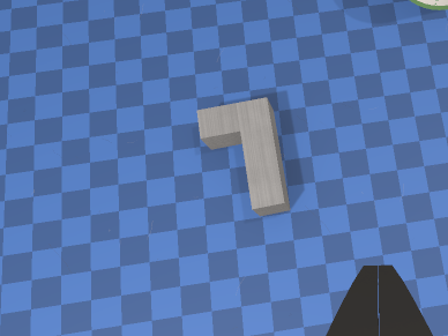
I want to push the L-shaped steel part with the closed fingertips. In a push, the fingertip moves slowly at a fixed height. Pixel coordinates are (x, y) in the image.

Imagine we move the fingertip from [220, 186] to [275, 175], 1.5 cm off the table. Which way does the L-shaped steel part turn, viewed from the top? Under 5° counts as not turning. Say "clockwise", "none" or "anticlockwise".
anticlockwise
